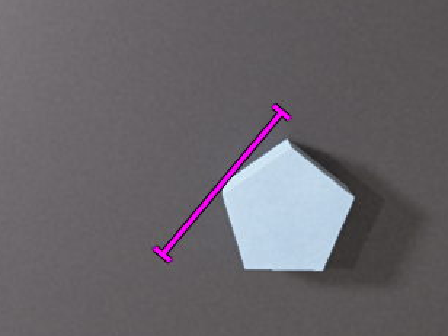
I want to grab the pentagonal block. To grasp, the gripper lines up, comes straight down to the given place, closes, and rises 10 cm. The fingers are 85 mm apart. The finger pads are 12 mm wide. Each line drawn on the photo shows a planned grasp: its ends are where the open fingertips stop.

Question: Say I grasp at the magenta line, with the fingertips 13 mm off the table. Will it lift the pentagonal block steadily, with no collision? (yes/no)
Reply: no
